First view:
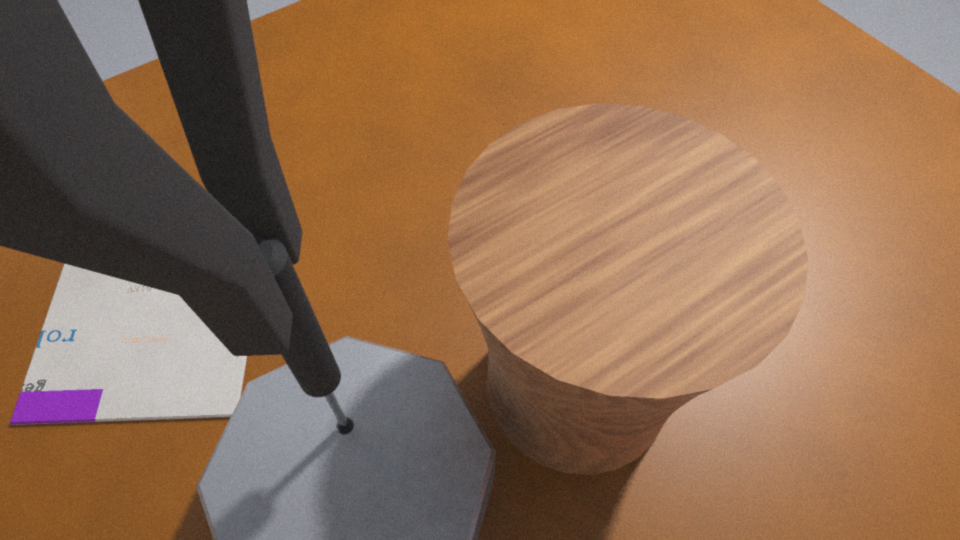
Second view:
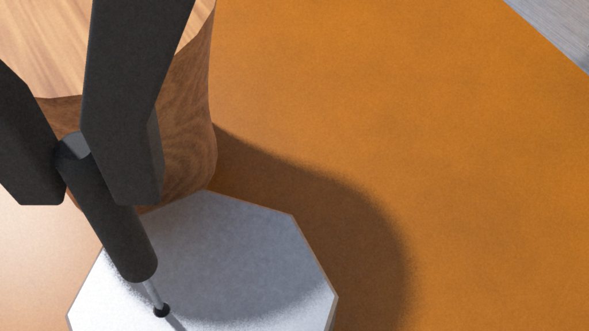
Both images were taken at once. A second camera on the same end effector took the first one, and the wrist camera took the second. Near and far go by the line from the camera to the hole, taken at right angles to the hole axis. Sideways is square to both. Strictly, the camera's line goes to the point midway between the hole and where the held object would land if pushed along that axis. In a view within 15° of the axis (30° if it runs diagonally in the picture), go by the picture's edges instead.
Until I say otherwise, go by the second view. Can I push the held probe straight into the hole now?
Yes. It's lined up and straight, so slide it straight in.

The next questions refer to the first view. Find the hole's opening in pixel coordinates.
(345, 425)

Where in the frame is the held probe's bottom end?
(345, 425)

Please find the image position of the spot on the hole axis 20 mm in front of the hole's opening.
(332, 400)

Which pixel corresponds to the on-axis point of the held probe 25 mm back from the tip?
(328, 392)

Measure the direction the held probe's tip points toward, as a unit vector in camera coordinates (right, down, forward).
[0.01, 0.53, 0.85]

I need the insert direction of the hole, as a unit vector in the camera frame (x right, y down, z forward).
[0.00, 0.53, 0.85]

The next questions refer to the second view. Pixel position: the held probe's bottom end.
(161, 309)

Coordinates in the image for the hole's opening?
(161, 309)

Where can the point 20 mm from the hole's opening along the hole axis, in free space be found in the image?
(149, 285)

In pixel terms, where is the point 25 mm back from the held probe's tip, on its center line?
(145, 278)

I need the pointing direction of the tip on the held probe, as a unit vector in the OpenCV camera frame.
[0.00, 0.52, 0.85]

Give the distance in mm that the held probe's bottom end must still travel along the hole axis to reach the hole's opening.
0.2 mm

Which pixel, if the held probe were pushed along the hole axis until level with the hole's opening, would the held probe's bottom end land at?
(161, 309)

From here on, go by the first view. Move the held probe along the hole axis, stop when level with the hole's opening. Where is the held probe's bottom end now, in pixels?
(345, 425)

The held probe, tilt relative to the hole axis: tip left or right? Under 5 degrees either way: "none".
none
